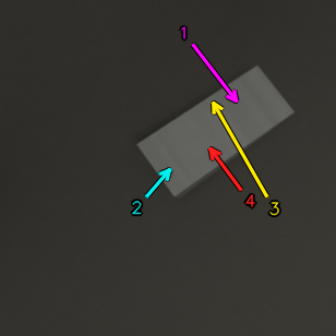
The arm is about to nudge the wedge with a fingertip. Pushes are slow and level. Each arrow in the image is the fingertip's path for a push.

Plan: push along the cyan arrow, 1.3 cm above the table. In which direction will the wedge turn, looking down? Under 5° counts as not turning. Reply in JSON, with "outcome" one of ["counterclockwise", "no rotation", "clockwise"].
{"outcome": "no rotation"}
